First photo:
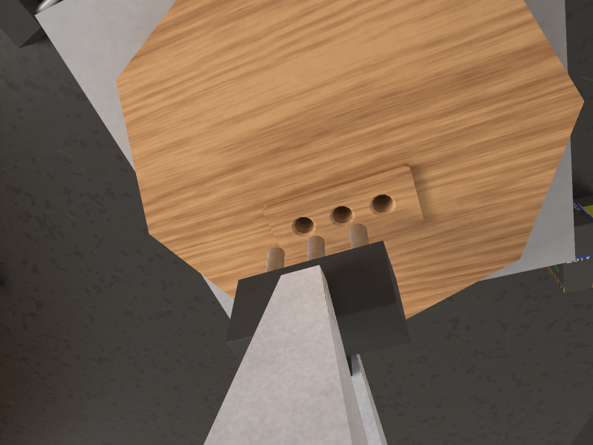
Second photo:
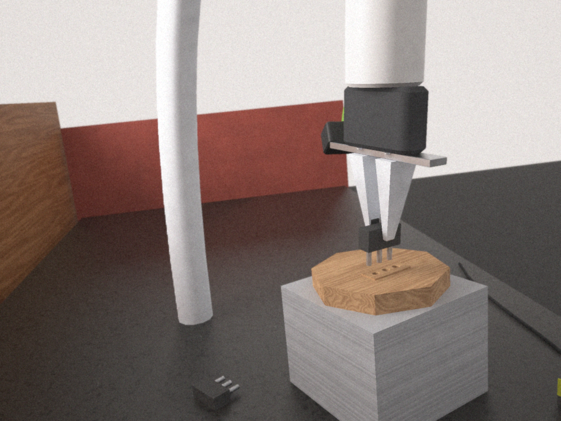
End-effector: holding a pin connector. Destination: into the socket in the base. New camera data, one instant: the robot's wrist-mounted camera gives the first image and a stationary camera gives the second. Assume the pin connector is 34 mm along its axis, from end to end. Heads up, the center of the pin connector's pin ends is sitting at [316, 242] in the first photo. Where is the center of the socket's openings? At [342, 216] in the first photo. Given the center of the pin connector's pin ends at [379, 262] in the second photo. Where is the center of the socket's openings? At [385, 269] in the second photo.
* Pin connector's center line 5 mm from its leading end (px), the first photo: [316, 254]
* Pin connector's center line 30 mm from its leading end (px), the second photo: [379, 229]
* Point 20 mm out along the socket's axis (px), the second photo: [384, 248]
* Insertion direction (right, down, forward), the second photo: [0.09, 0.97, 0.23]
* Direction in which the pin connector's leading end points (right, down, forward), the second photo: [0.03, 0.96, 0.27]
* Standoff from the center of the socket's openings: 9.4 mm
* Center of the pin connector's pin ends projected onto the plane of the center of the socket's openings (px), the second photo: [379, 271]
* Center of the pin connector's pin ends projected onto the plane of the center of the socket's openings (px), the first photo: [317, 223]

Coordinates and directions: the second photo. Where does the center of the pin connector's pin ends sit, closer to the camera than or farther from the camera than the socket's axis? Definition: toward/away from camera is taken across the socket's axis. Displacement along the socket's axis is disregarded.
Closer

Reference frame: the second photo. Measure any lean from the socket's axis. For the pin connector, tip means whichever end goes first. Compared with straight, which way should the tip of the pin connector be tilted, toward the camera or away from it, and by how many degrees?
Toward the camera, 2°

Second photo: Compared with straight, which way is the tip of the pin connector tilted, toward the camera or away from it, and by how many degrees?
Away from the camera, 2°

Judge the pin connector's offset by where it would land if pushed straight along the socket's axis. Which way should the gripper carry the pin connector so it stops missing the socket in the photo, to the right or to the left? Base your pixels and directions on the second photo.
It should carry it to the right.
